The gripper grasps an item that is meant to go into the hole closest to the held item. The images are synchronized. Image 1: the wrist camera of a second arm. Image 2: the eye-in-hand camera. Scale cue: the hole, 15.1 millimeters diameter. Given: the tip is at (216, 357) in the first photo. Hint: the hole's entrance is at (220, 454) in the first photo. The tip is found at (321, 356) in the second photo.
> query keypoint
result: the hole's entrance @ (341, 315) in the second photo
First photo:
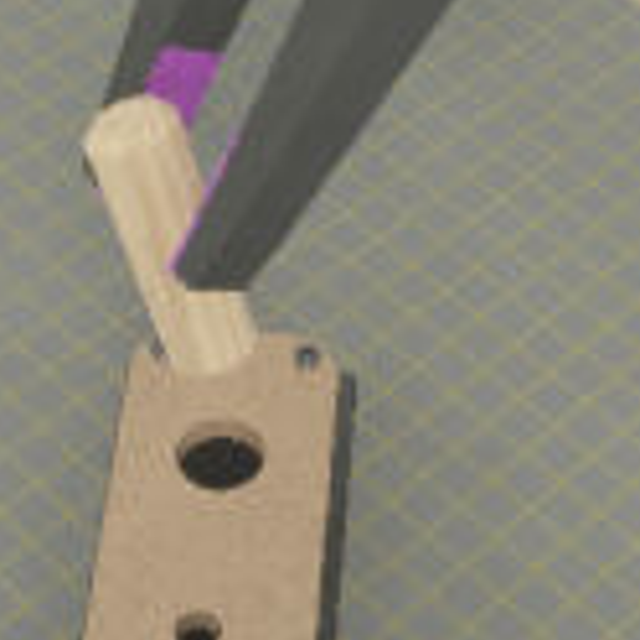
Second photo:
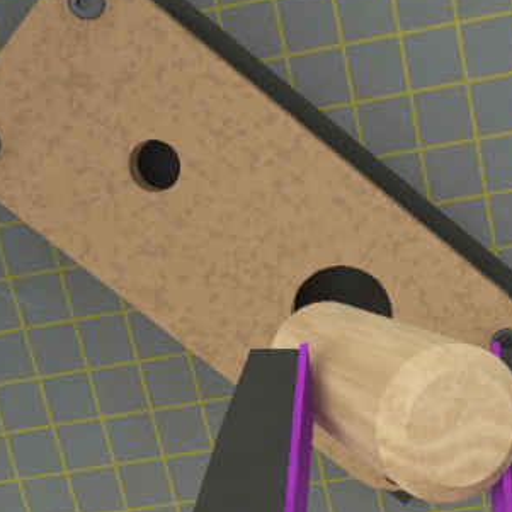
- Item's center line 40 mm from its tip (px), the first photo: (131, 130)
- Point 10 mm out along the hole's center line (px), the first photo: (219, 416)
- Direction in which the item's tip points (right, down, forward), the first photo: [0.31, 0.69, 0.65]
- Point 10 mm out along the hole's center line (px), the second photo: (337, 331)
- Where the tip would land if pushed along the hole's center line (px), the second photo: (335, 311)
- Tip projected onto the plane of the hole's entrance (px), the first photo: (220, 459)

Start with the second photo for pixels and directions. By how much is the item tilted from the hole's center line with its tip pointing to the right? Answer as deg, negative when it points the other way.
-21

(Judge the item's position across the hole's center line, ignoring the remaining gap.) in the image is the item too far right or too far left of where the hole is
too far left

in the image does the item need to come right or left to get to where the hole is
right

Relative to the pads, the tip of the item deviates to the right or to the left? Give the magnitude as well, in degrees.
Left, 21 deg

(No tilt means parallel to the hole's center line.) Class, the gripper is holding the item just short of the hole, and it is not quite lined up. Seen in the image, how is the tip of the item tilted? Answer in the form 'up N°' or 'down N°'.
down 6°

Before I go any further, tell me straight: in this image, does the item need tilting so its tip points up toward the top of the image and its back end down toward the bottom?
Yes

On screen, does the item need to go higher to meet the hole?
No

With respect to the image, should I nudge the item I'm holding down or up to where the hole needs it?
down
